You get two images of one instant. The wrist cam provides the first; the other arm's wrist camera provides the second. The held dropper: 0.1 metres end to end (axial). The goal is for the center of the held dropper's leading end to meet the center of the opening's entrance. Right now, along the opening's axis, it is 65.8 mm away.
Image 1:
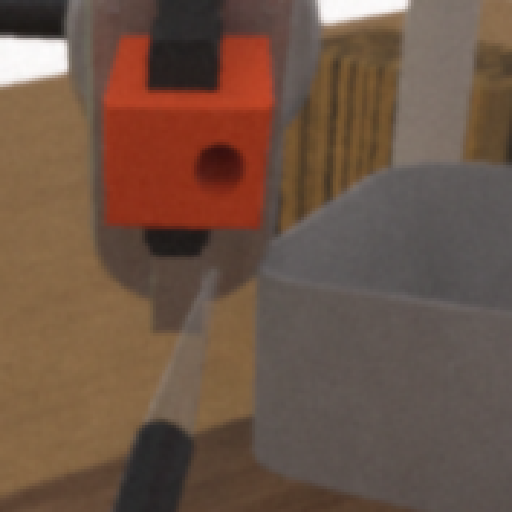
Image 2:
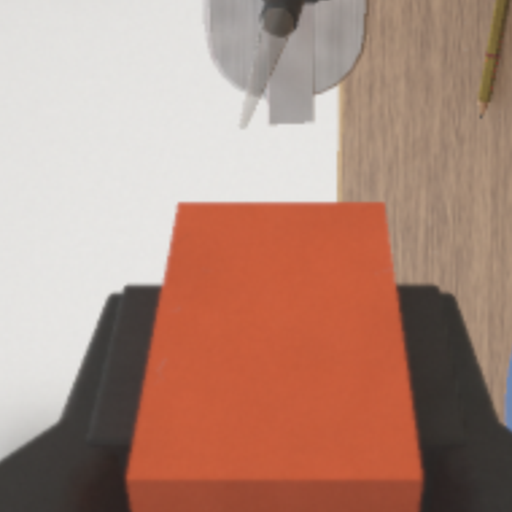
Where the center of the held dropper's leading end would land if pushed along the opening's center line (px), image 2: (221, 343)
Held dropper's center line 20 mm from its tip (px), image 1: (191, 350)
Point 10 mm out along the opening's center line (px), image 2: (284, 303)
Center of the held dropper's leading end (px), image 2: (242, 126)
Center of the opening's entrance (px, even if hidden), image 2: (283, 346)
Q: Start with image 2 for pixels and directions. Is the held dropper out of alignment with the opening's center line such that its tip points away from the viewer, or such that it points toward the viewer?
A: Away
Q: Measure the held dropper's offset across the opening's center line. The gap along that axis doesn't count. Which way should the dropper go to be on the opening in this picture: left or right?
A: right
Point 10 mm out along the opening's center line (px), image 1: (218, 188)
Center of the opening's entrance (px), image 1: (219, 170)
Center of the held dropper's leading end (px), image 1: (214, 271)
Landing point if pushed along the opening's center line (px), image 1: (219, 126)
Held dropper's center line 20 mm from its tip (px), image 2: (261, 70)
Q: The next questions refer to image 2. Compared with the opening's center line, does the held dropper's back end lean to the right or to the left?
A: Right
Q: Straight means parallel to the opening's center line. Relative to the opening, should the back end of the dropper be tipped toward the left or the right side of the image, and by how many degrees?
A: Toward the left side, 9 degrees
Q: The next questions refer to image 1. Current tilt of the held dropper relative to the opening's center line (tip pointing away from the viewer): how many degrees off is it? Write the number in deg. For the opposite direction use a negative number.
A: -9
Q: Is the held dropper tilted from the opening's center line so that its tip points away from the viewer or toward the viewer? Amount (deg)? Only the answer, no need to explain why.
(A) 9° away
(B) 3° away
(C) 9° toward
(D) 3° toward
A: C
